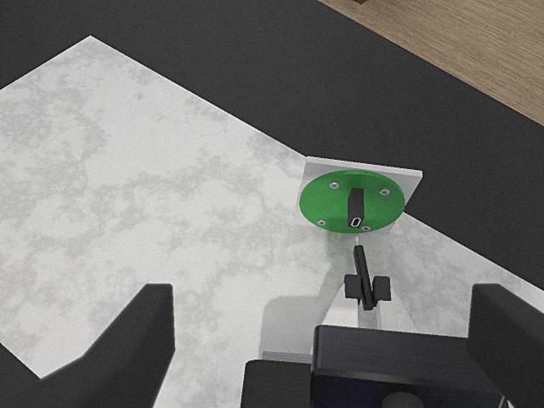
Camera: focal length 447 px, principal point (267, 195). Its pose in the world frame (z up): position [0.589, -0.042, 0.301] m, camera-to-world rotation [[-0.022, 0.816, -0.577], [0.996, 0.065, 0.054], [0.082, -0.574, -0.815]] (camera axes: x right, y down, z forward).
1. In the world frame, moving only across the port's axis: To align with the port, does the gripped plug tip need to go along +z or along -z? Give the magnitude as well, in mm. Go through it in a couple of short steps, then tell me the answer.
Move right ≈ 0.2 mm, along [0.07, 0.97, 0.25]
Move to the far side ≈ -0.7 mm, along [0.02, 0.25, -0.97]
z: 0.2 × 0.25 + -0.7 × -0.97 = 0.7 mm
=> +z, 0.7 mm
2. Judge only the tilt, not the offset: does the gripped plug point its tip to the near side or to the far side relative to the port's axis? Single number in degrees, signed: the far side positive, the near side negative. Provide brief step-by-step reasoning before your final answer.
If it were straight, the gripped plug would be seen about 59° from end-on
It's seen about 62° from end-on
Its rear end leans 62 - 59 = 3° to the far side, so its tip points to the near side
=> -3
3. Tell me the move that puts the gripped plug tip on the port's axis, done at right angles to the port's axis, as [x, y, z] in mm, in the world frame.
[0.0, 0.0, 0.8]
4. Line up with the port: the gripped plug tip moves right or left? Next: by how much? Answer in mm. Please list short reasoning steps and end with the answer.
Tip at (356, 239), port at (355, 222)
Gap along the axis ≈ 12.0 mm
Pushed straight in, it lands at (355, 222)
Its miss has a component of 0.3 px left
Scale that way ≈ 1.59 px/mm
Offset = 0.3 / 1.59 = 0.2 mm
=> Right, 0.2 mm
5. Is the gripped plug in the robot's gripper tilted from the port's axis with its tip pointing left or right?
Left
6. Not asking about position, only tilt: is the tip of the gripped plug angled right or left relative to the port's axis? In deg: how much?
Left, 8°
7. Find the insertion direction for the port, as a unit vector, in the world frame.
[-1.00, 0.07, 0.00]
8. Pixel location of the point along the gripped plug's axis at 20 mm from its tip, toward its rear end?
(361, 268)
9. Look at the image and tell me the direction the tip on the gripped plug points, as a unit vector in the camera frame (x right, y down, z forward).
[-0.05, -0.82, 0.57]
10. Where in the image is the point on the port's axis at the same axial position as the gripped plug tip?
(356, 238)
